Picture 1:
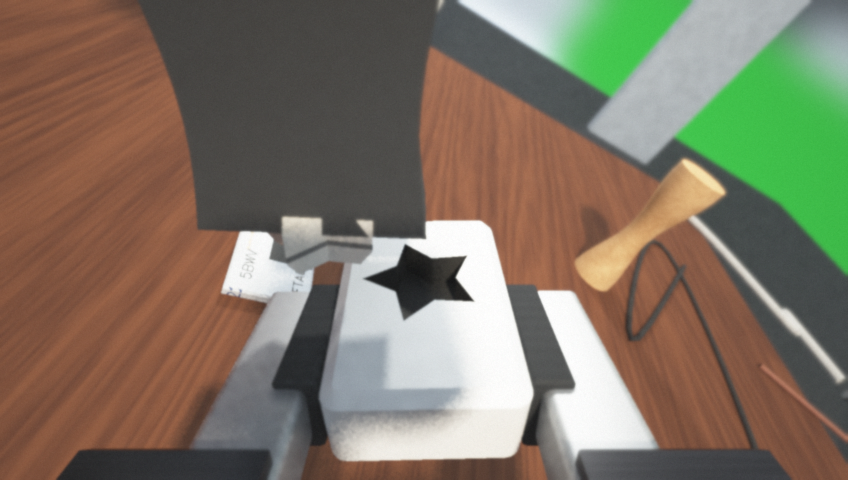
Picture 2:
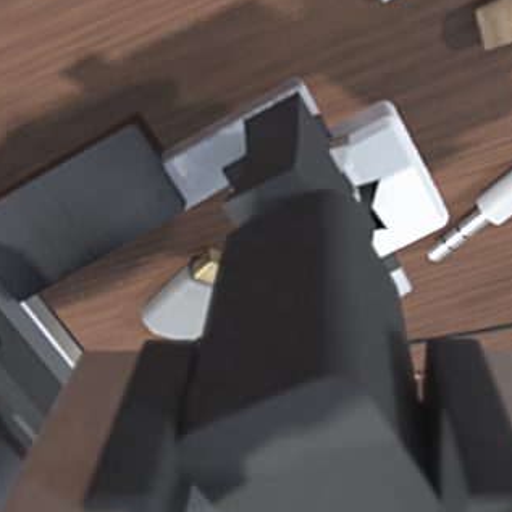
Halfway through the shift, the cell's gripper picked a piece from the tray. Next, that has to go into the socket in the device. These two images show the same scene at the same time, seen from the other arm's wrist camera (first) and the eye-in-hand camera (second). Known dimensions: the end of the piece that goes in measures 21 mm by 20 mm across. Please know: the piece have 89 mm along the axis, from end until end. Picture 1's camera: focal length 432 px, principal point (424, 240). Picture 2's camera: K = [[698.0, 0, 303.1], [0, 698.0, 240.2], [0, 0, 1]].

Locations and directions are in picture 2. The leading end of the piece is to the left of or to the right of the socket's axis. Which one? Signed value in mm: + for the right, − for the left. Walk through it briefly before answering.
Leading end at (312, 162), socket at (347, 211)
Gap along the axis ≈ 8.1 mm
Pushed straight in, it lands at (311, 150)
Its miss has a component of 30.3 px to the left
Scale that way ≈ 4.29 px/mm
Offset = 30.3 / 4.29 = 7.1 mm
Answer: -7.1

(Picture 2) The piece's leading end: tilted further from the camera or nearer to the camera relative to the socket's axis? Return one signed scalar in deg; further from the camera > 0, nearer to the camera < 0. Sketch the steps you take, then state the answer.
If it were straight, the piece would be seen about 19° from end-on
It's seen about 23° from end-on
Its back end leans 23 - 19 = 4° further from the camera, so its leading end points nearer to the camera
Answer: -4

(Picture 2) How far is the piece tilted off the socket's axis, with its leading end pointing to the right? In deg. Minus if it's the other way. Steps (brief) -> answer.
Leading end at (312, 162)
50 mm back along its center line: (311, 287)
If it were straight, that would be at (313, 267)
The difference has a component of 3.4 px to the left
At about 6.46 px/mm, that's 3.4 / 6.46 = 0.5 mm
Its back end leans asin(0.5 / 50) = 1° that way, so its leading end points to the right
Answer: 1

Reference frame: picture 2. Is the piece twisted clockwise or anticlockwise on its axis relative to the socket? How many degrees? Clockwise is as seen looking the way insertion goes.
Clockwise, 1 degree

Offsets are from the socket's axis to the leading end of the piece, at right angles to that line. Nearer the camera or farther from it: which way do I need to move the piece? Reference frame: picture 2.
Farther from it.

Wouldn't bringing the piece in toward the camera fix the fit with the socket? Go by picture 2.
No
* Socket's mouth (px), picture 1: (423, 277)
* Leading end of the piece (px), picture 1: (324, 243)
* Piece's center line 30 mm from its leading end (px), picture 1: (306, 66)
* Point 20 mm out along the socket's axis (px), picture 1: (423, 183)
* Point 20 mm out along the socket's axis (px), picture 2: (351, 248)
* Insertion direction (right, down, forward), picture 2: [0.01, -0.42, 0.91]
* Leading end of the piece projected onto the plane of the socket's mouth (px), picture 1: (330, 278)
